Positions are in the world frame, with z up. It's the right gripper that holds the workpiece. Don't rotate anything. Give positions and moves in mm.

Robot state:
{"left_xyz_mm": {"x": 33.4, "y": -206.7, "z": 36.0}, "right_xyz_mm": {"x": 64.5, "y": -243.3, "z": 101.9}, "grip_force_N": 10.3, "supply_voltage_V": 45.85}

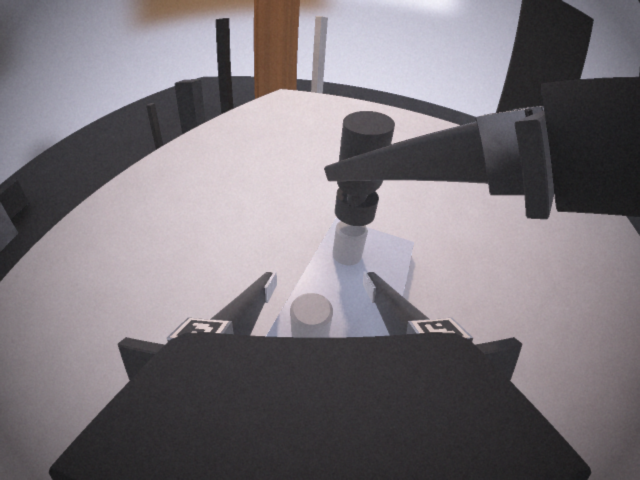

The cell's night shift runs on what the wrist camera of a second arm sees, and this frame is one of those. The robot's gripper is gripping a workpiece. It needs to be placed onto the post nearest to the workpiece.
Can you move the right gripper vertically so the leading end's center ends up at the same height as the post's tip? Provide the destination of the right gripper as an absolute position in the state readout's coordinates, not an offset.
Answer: {"x": 64.5, "y": -243.3, "z": 88.3}
